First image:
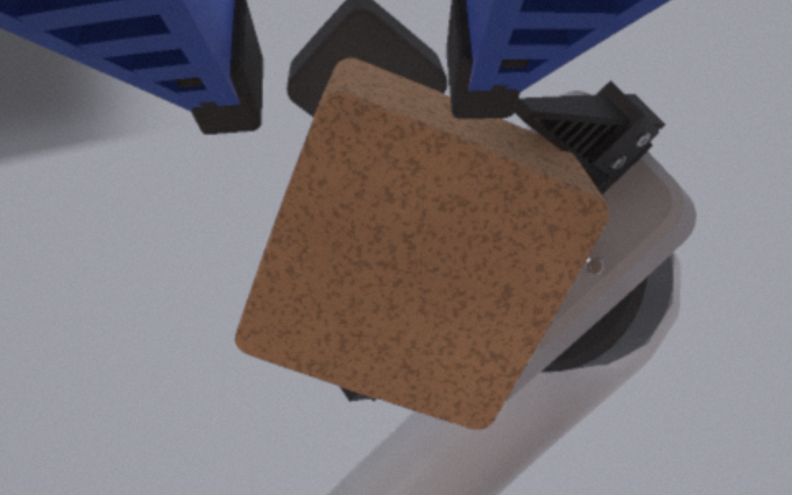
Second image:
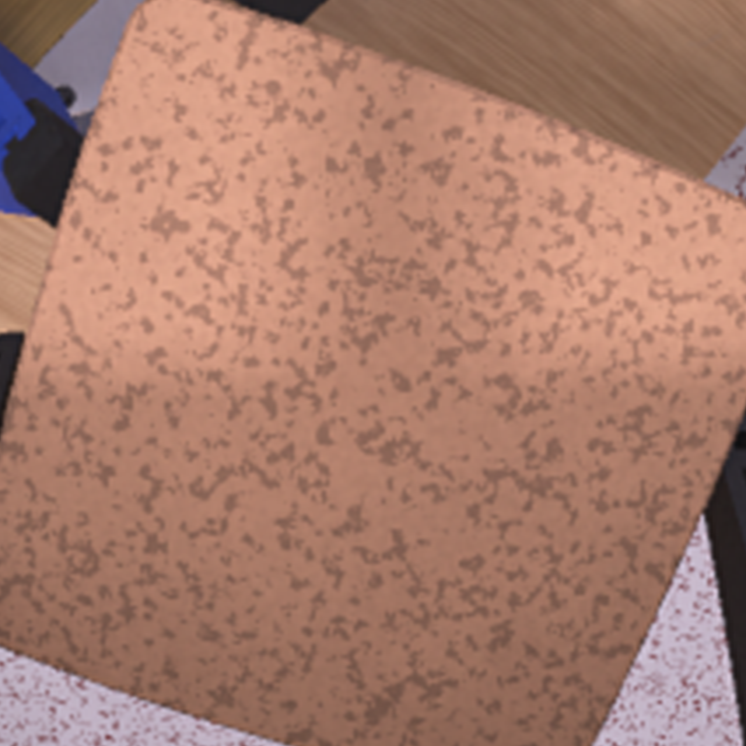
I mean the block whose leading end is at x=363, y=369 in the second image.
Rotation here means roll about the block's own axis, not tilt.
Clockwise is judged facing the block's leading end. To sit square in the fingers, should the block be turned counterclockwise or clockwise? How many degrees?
Clockwise, 19°
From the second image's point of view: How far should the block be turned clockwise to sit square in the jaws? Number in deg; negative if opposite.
-19
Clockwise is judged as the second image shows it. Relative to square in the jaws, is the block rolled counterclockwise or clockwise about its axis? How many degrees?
Clockwise, 19°
